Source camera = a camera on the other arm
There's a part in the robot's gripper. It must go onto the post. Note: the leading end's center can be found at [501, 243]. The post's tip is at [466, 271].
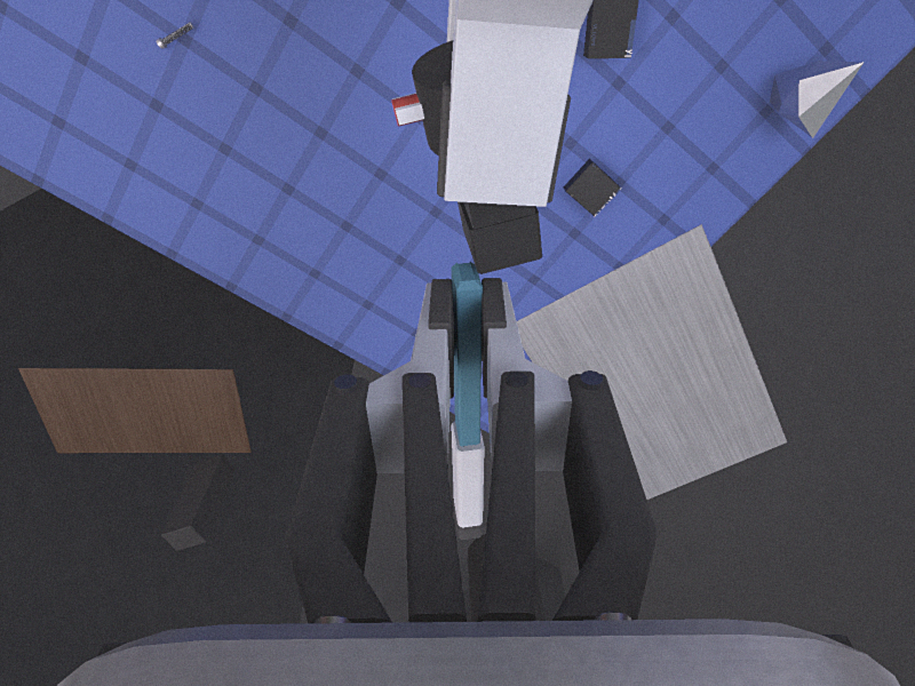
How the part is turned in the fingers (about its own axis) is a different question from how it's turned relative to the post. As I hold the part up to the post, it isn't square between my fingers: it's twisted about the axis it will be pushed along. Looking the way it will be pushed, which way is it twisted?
Counterclockwise
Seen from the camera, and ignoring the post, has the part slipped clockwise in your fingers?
No
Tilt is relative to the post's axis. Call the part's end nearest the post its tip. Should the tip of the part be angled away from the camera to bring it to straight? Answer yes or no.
no
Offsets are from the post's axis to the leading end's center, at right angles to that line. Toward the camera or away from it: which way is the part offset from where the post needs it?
Away
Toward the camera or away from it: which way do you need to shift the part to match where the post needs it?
Toward
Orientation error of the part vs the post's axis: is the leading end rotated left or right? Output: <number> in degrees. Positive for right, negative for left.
9
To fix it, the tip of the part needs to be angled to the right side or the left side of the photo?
It needs to be angled to the left side.
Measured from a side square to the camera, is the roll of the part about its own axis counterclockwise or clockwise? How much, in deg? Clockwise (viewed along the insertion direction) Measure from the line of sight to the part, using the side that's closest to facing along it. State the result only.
counterclockwise, 8°
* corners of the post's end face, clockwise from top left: [454, 262], [472, 260], [478, 281], [459, 283]
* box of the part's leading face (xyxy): [462, 213, 543, 276]
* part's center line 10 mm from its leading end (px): [496, 211]
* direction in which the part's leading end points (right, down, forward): [0.17, 0.69, 0.71]
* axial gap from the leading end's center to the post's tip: 2.5 mm
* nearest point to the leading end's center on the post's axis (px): [466, 263]
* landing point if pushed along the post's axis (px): [500, 251]
